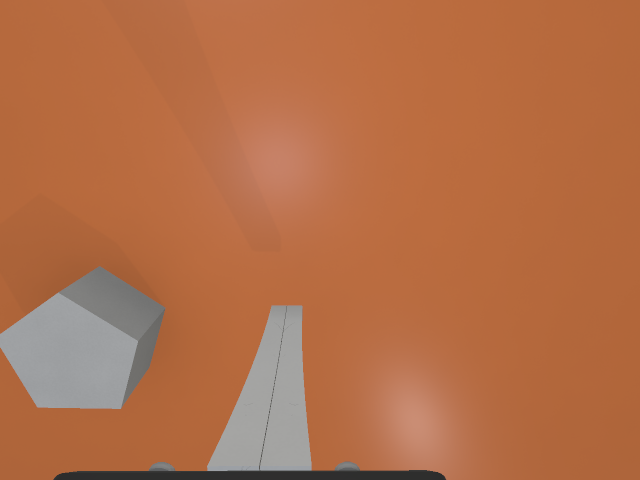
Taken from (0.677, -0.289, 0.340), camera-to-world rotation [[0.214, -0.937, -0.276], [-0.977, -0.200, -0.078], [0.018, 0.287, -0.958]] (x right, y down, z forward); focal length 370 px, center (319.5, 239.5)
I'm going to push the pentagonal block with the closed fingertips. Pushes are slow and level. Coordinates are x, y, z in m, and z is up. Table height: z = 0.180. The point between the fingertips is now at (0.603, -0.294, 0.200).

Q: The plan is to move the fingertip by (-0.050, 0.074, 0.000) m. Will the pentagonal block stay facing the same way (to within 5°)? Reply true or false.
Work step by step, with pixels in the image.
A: The push goes from (287, 311) to (99, 380).
In the image, it goes mostly left.
The center of mass is at (90, 340). Projected to the push's height, it's at (83, 347).
The push's line passes below the center of mass.
Pushing left, below the center of mass, turns it clockwise.
Answer: false

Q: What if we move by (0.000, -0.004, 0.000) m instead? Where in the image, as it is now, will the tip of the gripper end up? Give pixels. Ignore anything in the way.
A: (297, 313)

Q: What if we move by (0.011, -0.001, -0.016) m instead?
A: (296, 272)
